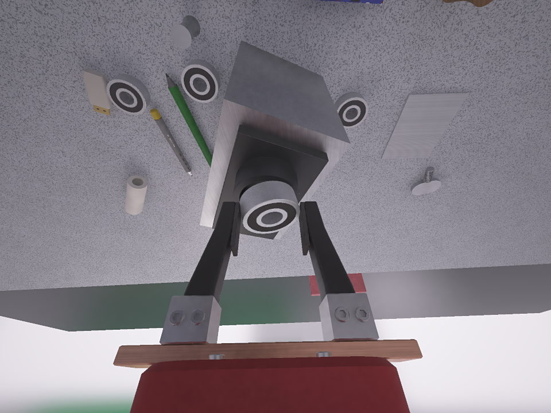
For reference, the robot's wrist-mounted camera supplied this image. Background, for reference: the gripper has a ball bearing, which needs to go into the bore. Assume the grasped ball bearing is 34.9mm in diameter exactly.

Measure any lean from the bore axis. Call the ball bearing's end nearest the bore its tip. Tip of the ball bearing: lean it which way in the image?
Right
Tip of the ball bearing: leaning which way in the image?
Left
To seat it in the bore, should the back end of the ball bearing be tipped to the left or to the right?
left
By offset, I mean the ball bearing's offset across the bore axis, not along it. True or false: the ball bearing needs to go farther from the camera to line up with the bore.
True
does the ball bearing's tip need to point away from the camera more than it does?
yes
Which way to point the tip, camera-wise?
Away from the camera.
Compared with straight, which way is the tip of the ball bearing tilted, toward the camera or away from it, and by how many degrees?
Toward the camera, 2.8°
